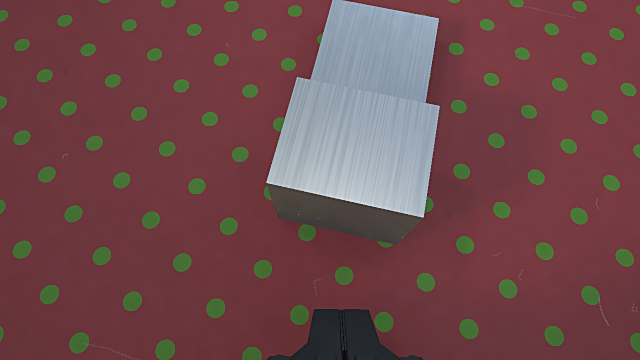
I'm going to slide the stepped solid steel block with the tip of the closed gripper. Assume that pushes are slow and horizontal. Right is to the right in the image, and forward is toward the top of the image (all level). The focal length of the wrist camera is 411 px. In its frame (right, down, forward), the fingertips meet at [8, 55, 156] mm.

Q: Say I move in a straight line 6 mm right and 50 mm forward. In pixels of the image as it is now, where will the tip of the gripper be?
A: [351, 198]

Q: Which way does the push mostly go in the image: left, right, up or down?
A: up

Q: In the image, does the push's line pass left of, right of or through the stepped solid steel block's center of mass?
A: Through it

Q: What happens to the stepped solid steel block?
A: It slides along with almost no turn.

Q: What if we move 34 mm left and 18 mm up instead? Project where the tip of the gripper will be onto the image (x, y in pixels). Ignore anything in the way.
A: [242, 324]

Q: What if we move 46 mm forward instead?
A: [338, 208]

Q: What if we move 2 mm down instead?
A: [340, 325]

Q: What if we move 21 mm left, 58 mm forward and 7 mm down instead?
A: [289, 186]

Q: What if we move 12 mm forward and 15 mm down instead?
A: [338, 294]

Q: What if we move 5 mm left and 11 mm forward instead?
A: [327, 296]
